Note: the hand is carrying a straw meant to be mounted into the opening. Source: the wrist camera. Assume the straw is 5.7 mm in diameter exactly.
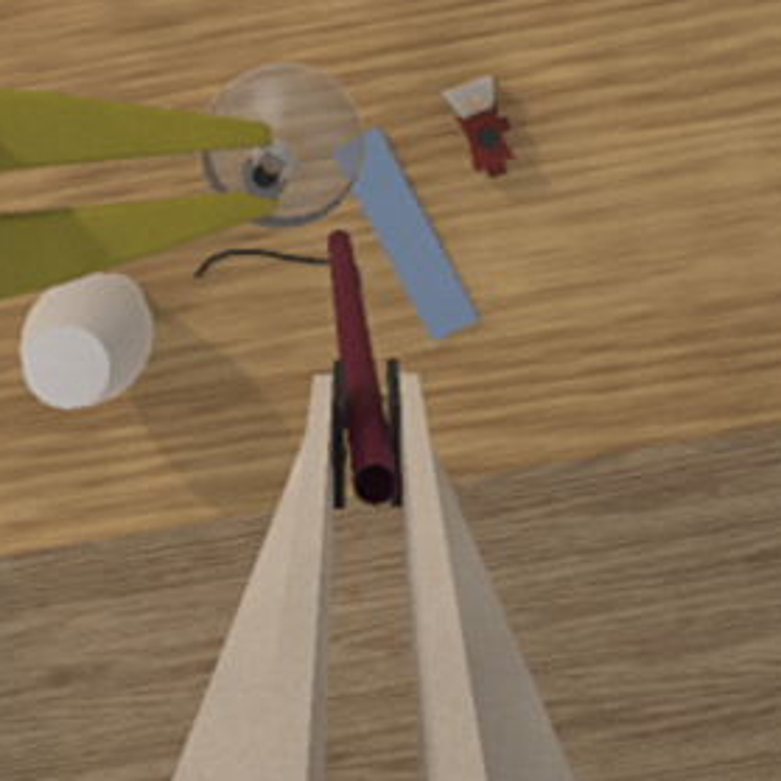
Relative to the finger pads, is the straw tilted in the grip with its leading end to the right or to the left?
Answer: left
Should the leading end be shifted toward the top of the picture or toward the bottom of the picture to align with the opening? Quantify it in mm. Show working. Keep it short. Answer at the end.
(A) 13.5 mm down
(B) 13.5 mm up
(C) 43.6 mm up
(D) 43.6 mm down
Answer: Leading end at (339, 241), opening at (265, 175)
Gap along the axis ≈ 15.3 mm
Pushed straight in, it lands at (340, 229)
Its miss has a component of 53.6 px toward the bottom of the picture
Scale that way ≈ 3.98 px/mm
Offset = 53.6 / 3.98 = 13.5 mm
Answer: B
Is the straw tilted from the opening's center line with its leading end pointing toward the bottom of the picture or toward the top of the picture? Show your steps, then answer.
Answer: Leading end at (339, 241)
50 mm back along its center line: (347, 299)
If it were straight, that would be at (335, 290)
The difference has a component of 9.7 px toward the bottom of the picture
At about 5.07 px/mm, that's 9.7 / 5.07 = 1.9 mm
Its rear end leans asin(1.9 / 50) = 2° that way, so its leading end points toward the top of the picture
Answer: up
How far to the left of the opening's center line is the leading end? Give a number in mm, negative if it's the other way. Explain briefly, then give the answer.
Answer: Leading end at (339, 241), opening at (265, 175)
Gap along the axis ≈ 15.3 mm
Pushed straight in, it lands at (340, 229)
Its miss has a component of 74.3 px to the right
Scale that way ≈ 4.03 px/mm
Offset = 74.3 / 4.03 = 18.4 mm
Answer: -18.4
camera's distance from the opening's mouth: 28.8 cm
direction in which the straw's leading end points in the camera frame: [-0.06, -0.14, 0.99]
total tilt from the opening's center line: 4°
